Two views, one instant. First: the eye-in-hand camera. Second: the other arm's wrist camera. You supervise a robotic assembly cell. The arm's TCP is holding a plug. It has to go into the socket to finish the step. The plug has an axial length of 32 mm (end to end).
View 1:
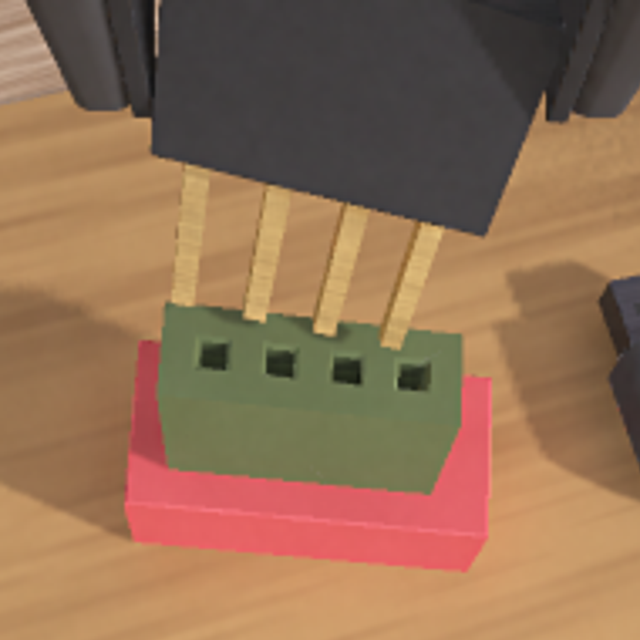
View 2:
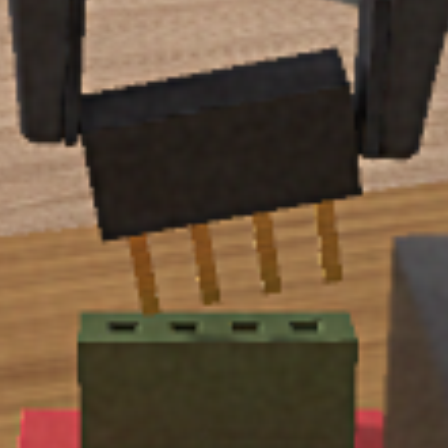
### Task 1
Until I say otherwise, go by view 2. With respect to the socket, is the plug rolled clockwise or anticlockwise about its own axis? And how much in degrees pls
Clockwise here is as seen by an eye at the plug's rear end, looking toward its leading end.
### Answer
Anticlockwise, 4°
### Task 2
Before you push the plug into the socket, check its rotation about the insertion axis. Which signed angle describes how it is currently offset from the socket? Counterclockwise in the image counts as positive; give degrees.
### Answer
+4°
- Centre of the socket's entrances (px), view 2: (215, 326)
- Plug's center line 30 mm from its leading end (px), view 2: (211, 102)
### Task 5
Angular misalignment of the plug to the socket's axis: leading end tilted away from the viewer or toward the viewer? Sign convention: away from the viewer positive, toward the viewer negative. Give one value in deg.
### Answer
20
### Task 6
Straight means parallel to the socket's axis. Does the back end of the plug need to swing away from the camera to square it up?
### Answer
Yes
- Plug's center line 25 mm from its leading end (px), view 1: (351, 48)
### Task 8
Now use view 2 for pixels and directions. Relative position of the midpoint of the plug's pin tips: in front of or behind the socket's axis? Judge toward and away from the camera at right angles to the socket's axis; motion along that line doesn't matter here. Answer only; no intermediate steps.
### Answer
In front
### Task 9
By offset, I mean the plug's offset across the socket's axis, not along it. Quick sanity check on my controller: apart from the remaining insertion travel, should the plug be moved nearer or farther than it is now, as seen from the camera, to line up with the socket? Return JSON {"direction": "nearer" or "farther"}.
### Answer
{"direction": "farther"}
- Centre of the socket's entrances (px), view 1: (313, 363)
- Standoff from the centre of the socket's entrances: 5.0 mm
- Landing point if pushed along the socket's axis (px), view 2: (240, 329)
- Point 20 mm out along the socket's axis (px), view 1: (331, 224)
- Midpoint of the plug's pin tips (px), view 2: (241, 293)
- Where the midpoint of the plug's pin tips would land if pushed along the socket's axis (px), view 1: (286, 350)
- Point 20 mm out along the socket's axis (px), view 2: (216, 180)
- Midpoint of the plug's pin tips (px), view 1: (289, 320)
